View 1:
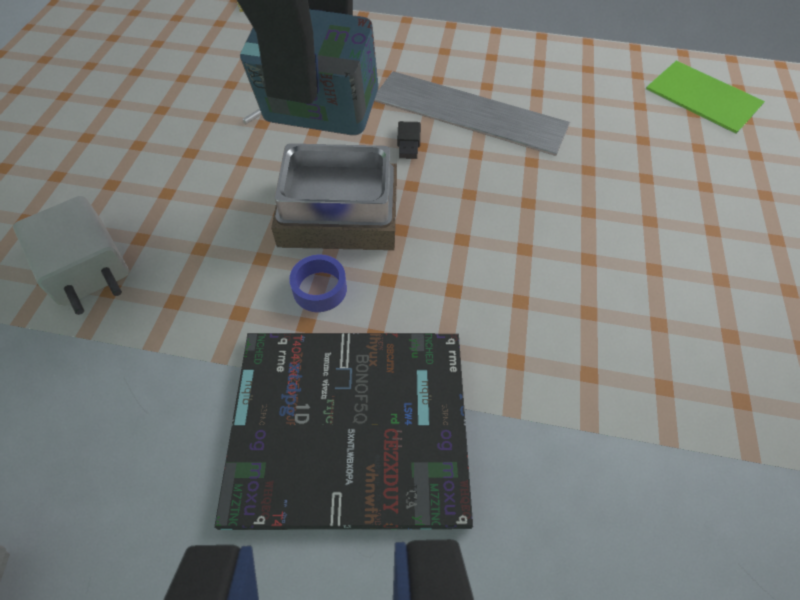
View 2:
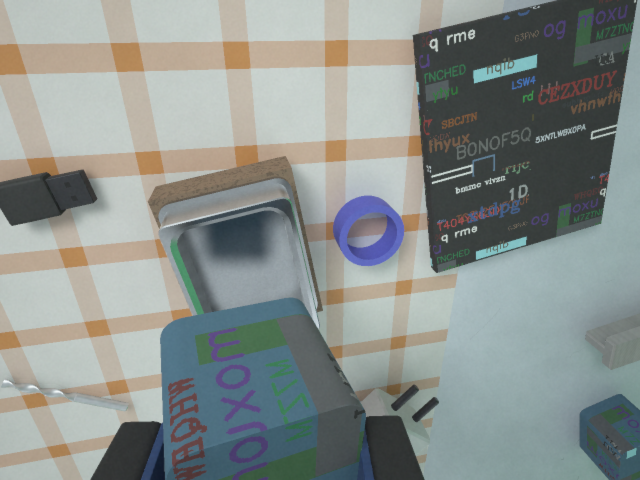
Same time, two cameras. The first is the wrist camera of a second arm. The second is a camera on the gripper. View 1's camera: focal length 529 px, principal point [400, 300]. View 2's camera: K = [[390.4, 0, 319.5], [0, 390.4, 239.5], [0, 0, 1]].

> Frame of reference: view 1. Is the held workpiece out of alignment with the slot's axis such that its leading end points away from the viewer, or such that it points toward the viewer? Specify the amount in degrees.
8° away
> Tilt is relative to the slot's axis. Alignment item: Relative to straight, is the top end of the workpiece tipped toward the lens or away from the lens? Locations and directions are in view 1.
The top end is tipped 8° toward the lens.
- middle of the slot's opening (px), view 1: [334, 172]
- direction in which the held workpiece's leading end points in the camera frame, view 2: [-0.36, -0.43, 0.83]
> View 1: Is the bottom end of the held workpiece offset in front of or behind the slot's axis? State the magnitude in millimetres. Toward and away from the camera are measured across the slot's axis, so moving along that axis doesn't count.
4.8 mm behind
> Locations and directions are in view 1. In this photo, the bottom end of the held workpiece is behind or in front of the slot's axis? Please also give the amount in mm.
4.8 mm behind
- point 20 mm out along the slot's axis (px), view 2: [250, 320]
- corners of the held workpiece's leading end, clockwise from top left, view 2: [156, 322], [306, 293], [303, 427], [184, 464]
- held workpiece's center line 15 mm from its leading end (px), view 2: [254, 430]
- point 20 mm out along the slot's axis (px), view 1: [330, 142]
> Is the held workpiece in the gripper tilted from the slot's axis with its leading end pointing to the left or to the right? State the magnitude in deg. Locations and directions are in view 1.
4° right
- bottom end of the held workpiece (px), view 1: [321, 100]
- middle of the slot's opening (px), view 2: [247, 285]
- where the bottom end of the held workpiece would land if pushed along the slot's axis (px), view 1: [329, 166]
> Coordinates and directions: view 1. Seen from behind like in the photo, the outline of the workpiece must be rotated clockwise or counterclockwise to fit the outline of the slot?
counterclockwise
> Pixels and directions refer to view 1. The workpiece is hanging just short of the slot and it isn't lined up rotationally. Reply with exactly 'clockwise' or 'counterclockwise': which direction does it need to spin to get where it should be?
counterclockwise
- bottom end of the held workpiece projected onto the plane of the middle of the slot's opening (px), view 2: [238, 295]
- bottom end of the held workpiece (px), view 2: [241, 383]
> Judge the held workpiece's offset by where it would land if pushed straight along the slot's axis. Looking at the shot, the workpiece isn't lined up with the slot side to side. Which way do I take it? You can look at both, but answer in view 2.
Right
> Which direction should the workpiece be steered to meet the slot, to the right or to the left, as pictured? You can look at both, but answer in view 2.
It should be steered to the right.
